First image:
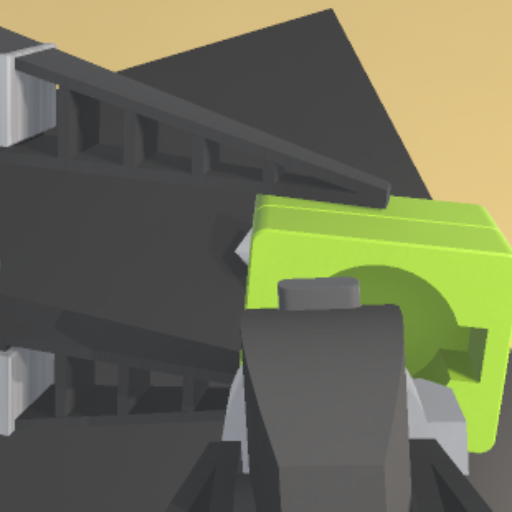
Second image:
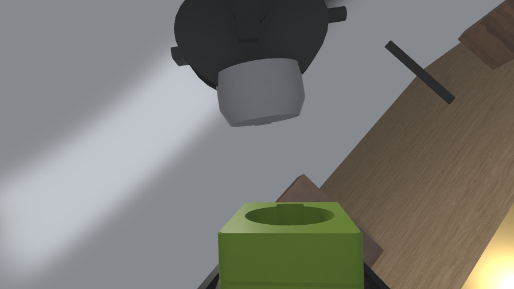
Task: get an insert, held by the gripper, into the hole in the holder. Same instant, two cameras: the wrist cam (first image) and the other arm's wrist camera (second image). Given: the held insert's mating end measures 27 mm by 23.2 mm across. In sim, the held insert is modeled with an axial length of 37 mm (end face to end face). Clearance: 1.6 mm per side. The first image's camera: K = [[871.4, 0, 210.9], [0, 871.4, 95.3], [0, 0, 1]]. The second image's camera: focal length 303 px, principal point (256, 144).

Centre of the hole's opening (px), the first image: (374, 344)
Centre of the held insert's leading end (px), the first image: (322, 399)
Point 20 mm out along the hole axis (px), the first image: (388, 415)
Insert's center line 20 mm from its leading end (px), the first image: (329, 483)
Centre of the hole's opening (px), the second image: (289, 214)
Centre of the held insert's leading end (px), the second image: (264, 120)
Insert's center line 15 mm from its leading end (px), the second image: (256, 66)
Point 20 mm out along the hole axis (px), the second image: (287, 147)
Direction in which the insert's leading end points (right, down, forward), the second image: [0.15, 0.99, -0.02]
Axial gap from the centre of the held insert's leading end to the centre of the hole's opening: 27.3 mm
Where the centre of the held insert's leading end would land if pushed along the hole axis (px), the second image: (268, 222)
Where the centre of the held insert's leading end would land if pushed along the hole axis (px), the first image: (316, 305)
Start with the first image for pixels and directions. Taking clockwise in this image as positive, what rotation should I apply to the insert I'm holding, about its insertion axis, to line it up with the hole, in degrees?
+9°
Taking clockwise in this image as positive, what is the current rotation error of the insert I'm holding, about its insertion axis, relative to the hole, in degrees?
-9°
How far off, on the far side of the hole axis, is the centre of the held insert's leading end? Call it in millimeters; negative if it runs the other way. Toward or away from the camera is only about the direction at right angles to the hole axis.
-7.5
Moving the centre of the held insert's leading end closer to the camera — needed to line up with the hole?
No
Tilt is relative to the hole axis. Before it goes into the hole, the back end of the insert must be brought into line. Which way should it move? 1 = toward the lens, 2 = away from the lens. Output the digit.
2
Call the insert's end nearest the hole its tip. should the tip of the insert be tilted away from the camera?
no
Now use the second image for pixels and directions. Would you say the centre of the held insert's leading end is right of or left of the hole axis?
Left
